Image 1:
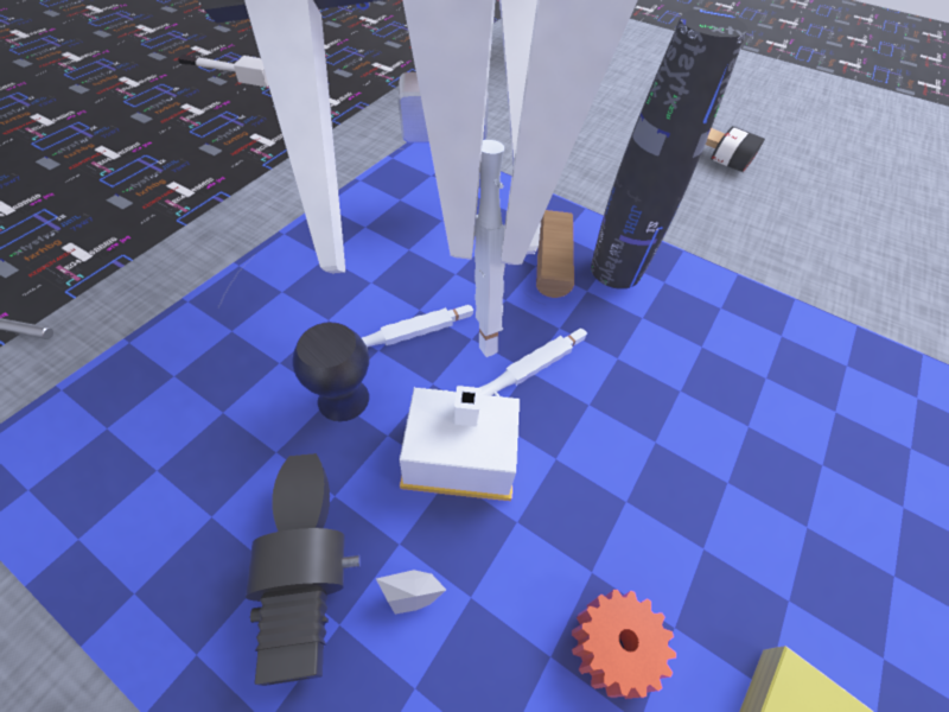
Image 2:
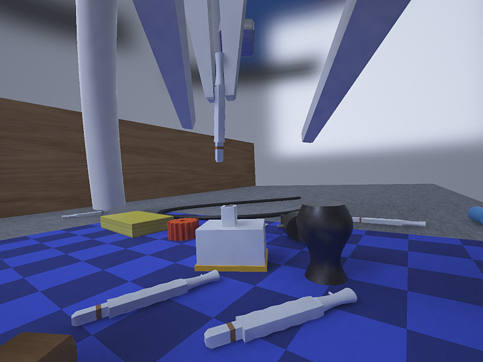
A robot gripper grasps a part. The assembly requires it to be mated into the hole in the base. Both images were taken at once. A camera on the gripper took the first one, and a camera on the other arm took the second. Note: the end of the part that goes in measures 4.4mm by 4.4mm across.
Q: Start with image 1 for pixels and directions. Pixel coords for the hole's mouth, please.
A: (468, 397)
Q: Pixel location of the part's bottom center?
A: (488, 353)
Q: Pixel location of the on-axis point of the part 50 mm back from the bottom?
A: (489, 218)
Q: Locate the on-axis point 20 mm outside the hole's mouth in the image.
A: (470, 367)
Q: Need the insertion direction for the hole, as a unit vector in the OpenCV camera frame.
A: [-0.05, 0.59, 0.81]
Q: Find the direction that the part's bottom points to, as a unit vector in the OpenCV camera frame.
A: [0.01, 0.69, 0.73]
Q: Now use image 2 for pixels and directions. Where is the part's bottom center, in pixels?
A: (219, 162)
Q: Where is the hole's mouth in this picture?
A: (228, 205)
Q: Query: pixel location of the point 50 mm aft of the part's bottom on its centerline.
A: (219, 85)
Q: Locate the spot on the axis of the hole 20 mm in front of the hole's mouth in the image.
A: (227, 176)
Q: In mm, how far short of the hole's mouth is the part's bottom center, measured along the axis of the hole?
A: 30.0 mm
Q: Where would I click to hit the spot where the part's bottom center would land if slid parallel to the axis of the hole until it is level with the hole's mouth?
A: (221, 206)
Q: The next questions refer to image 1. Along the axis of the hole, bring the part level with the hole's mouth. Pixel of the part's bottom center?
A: (482, 399)
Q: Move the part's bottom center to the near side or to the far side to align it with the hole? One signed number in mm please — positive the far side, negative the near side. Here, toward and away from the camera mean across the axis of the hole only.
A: 0.2
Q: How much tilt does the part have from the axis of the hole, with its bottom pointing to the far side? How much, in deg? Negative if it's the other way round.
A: -7.0
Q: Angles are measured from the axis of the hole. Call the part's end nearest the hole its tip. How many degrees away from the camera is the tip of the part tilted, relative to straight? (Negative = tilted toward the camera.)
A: -7.0°
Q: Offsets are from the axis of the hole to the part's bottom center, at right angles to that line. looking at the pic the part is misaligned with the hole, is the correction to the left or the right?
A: to the left
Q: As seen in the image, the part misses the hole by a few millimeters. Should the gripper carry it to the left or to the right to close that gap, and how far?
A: To the left, 5.4 mm
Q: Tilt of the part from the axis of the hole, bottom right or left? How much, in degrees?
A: Right, 4.6 deg
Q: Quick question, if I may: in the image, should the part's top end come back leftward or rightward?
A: It should come back 4.6° rightward.
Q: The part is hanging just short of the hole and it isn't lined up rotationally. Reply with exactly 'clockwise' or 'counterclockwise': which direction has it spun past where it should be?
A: counterclockwise
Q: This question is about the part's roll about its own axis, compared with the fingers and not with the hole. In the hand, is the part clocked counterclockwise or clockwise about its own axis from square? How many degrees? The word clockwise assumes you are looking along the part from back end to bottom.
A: Can't tell exactly from this view: probably between 18.0 deg counterclockwise and 47.0 deg counterclockwise. A closer look or another angle would help.
